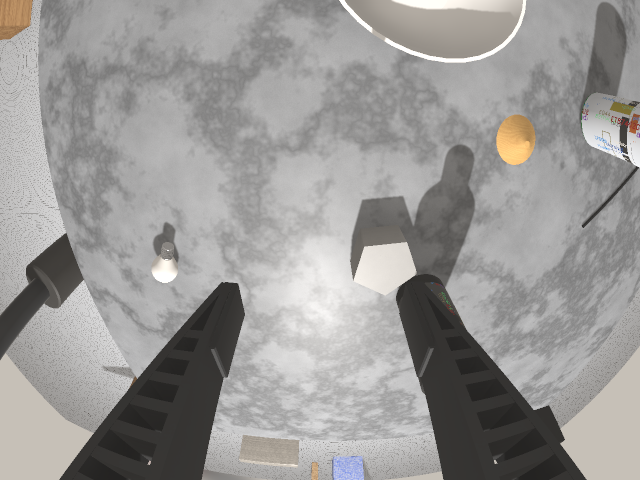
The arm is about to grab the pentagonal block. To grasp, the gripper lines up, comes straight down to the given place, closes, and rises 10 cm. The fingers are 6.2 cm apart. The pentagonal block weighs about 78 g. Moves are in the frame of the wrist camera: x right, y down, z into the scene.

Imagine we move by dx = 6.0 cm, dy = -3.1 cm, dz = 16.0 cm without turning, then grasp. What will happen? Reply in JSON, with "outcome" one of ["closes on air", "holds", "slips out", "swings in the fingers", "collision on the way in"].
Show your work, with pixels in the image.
Open fingertips: [352, 231] and [415, 231]
Their height above the table: 1.0 cm
Way in: clear.
The fingers overlap it by 2.4 cm from their tips.
Width at the pads: 4.2 cm
Once gripped, the pads press on it about 20° from head-on.
Weight: about 78 g
Center of mass: [382, 258], 2.5 cm horizontally from the middle of where it's gripped
The pads can hold that.
Answer: {"outcome": "holds"}

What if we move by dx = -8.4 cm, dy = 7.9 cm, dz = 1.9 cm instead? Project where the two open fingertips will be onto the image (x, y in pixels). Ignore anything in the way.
[129, 408] and [222, 428]

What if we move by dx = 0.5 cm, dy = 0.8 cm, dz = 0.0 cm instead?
[255, 318] and [413, 316]

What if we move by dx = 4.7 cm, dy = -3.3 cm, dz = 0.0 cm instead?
[365, 213] and [503, 216]

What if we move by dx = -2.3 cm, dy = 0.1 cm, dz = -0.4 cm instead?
[186, 300] and [344, 304]

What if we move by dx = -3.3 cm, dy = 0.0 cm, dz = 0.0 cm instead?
[169, 294] and [317, 299]

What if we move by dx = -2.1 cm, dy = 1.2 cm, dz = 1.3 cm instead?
[207, 316] and [346, 320]

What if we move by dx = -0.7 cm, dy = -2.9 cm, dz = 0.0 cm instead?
[223, 223] and [384, 222]

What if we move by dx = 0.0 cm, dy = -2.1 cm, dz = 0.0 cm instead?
[241, 244] and [403, 243]
